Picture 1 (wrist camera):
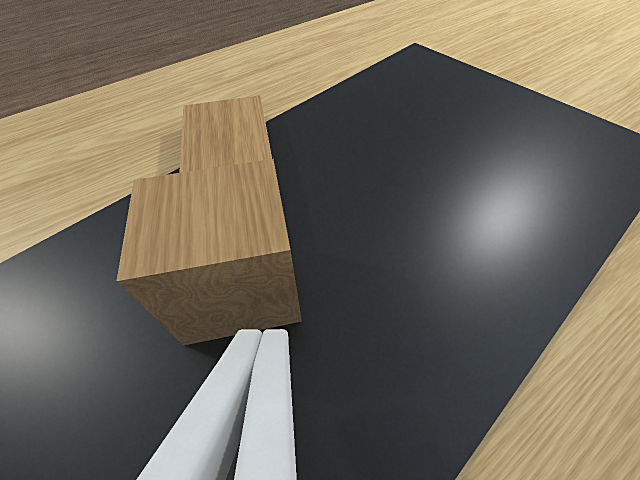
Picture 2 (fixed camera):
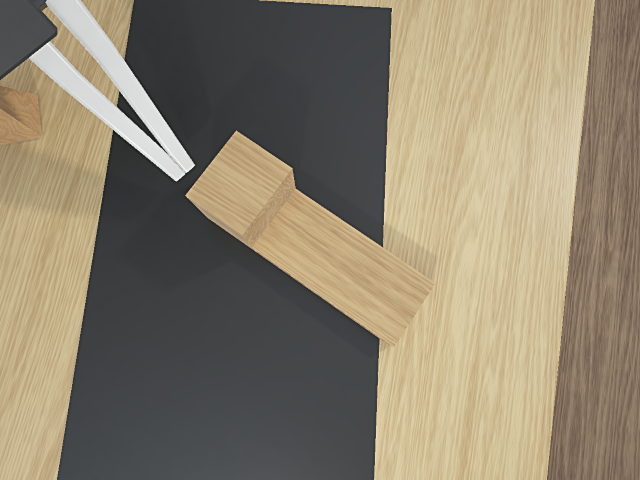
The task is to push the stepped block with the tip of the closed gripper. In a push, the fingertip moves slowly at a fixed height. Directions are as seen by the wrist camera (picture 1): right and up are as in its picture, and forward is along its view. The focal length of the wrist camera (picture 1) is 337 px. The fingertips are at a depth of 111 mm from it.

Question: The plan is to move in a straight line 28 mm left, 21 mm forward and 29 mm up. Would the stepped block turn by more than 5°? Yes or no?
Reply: Yes
